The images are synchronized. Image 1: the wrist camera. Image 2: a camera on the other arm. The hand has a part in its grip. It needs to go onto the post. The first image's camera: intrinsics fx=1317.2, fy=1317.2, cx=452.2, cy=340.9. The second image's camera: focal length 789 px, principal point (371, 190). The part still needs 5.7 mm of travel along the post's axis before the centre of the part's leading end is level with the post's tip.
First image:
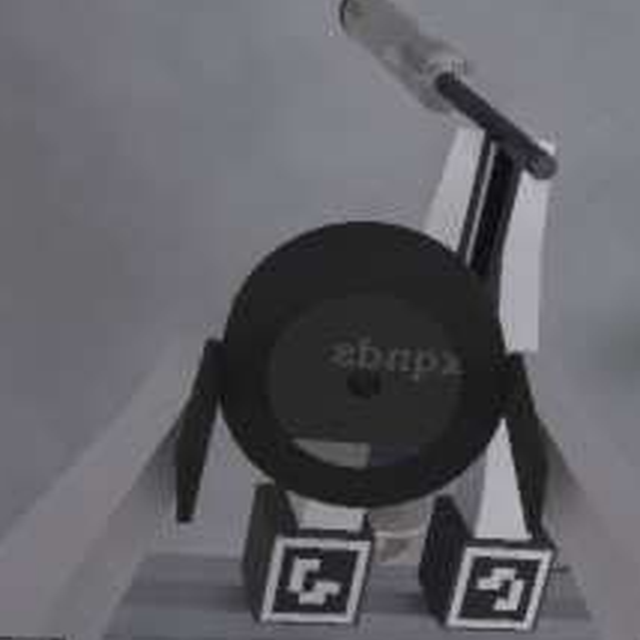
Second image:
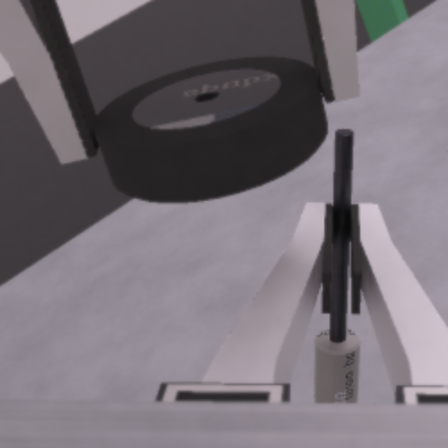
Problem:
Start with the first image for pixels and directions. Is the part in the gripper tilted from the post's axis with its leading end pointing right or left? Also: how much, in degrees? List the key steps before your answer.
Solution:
Leading end at (364, 350)
10 mm back along its center line: (364, 384)
If it were straight, that would be at (381, 382)
The difference has a component of 16.7 px left
At about 7.89 px/mm, that's 16.7 / 7.89 = 2.1 mm
Its back end leans asin(2.1 / 10) = 12° that way, so its leading end points right
Final answer: 12 deg right
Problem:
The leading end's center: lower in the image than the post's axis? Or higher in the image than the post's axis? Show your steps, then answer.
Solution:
Leading end at (364, 350), post at (544, 168)
Gap along the axis ≈ 5.7 mm
Pushed straight on, it lands at (355, 333)
Its miss has a component of 147.0 px toward the bottom of the picture
Scale that way ≈ 6.97 px/mm
Offset = 147.0 / 6.97 = 21.1 mm
Final answer: lower
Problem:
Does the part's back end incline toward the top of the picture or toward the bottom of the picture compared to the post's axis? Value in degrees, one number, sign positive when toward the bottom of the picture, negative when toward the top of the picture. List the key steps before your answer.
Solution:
Leading end at (364, 350)
10 mm back along its center line: (364, 384)
If it were straight, that would be at (381, 382)
The difference has a component of 0.3 px toward the bottom of the picture
At about 7.19 px/mm, that's 0.3 / 7.19 = 0.0 mm
Its back end leans asin(0.0 / 10) = 0° that way
Final answer: 0
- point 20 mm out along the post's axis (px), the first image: (598, 215)
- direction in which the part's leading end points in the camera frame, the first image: [-0.05, -0.42, 0.91]
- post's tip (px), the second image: (344, 131)
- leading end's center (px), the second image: (221, 151)
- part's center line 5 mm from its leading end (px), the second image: (214, 123)
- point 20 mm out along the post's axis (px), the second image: (347, 33)
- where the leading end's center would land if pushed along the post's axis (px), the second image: (223, 182)
